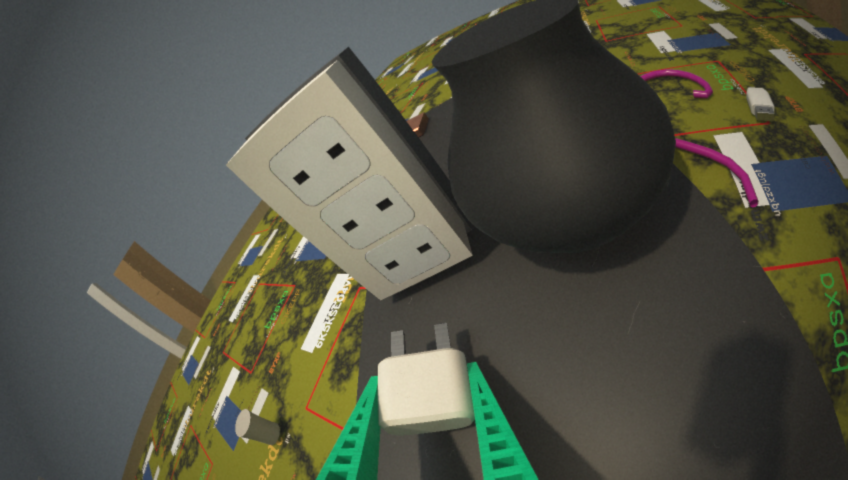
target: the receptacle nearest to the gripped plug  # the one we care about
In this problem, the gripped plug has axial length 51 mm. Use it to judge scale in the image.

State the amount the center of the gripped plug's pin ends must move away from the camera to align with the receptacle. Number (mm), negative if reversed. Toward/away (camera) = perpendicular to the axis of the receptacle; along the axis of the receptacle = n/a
-11.6
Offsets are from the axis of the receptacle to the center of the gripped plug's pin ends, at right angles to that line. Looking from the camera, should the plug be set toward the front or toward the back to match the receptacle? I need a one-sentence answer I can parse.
It should be set toward the front.
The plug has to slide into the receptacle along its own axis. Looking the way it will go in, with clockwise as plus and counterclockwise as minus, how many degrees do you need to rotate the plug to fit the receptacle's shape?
-22°
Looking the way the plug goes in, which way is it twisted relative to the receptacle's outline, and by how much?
Clockwise, 22°
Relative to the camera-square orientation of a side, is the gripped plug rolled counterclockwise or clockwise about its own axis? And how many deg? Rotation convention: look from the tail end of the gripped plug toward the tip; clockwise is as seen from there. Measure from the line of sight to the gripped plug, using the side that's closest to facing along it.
9° counterclockwise
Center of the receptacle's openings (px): (407, 256)
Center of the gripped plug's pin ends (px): (419, 329)
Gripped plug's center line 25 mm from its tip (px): (423, 374)
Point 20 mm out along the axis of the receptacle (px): (409, 284)
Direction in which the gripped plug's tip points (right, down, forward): [-0.08, -0.66, 0.75]
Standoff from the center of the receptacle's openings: 40.3 mm
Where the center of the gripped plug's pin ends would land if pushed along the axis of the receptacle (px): (414, 270)
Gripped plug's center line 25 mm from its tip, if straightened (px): (423, 374)
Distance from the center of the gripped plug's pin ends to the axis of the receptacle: 12.0 mm
